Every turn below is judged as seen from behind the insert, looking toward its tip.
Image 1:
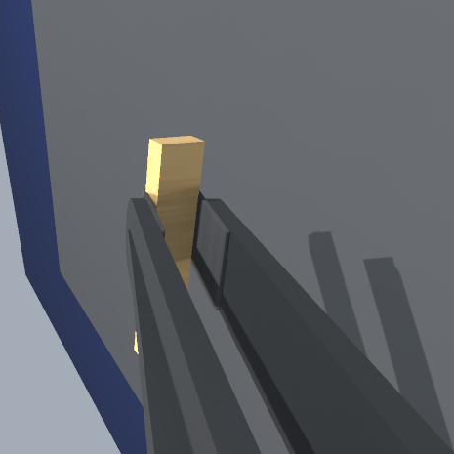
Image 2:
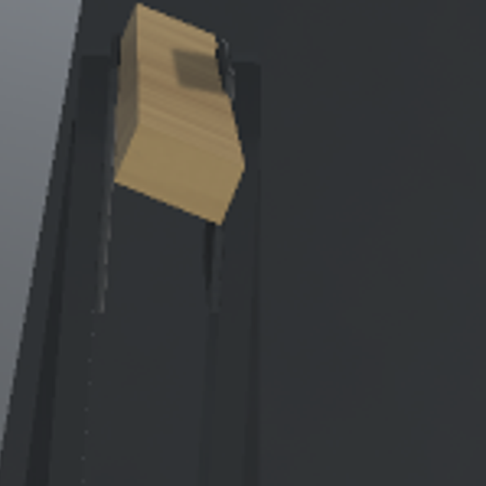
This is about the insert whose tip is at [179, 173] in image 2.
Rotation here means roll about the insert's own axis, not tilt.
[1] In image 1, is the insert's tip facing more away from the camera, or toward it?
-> Away

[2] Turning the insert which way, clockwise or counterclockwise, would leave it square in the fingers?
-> Clockwise
